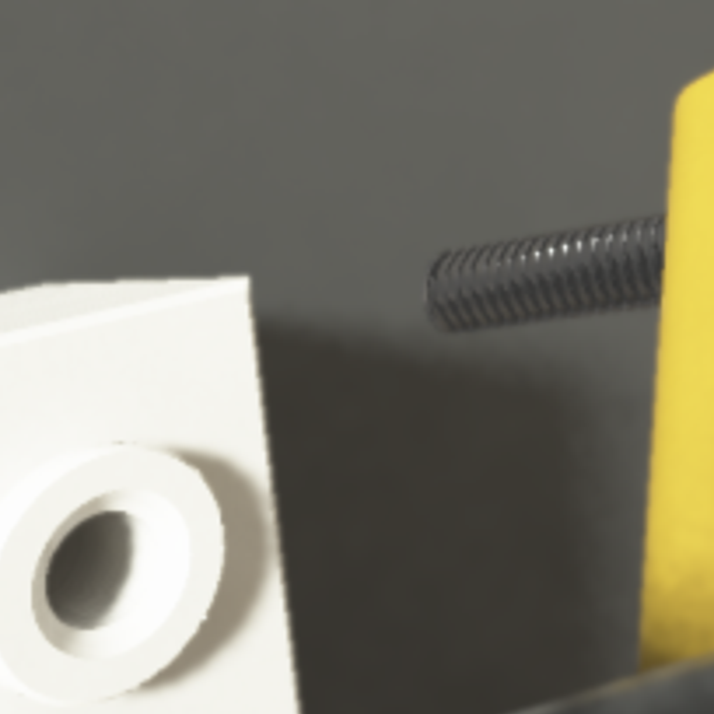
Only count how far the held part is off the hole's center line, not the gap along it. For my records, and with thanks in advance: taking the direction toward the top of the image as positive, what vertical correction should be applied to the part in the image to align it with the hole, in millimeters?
-24.0 mm

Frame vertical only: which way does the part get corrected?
Toward the bottom

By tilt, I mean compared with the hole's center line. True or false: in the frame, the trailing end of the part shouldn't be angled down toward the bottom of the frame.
False

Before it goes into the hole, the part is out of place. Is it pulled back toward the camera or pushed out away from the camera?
Pushed out

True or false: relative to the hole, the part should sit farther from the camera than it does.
False

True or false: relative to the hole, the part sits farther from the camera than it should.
True

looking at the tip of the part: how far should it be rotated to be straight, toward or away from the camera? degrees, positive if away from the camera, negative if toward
+10°
